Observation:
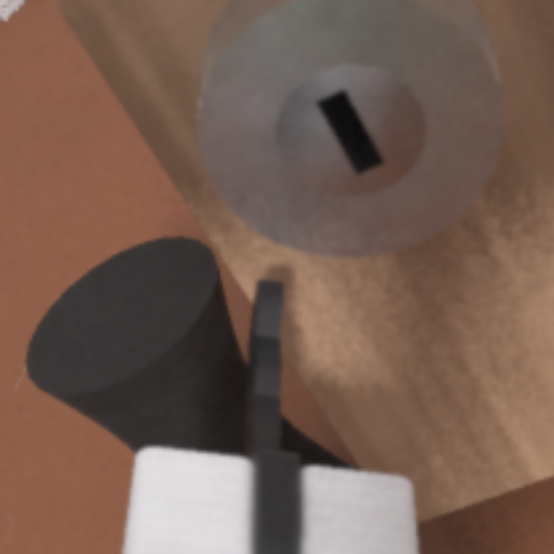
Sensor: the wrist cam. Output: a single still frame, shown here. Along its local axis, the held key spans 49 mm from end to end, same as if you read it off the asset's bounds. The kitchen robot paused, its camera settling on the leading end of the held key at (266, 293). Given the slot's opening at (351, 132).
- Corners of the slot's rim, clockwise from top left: (315, 101), (344, 88), (385, 163), (356, 175)
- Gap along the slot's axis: 2.3 mm
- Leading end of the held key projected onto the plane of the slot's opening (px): (266, 280)
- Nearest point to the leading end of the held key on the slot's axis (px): (351, 145)
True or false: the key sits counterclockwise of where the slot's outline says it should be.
False.
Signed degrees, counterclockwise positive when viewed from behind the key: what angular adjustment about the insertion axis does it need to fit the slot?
+36
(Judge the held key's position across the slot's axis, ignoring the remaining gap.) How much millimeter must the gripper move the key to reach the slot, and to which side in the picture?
8.7 mm to the right
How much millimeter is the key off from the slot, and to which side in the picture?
8.7 mm to the left
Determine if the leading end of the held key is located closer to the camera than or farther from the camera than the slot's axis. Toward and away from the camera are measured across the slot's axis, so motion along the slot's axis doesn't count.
Farther
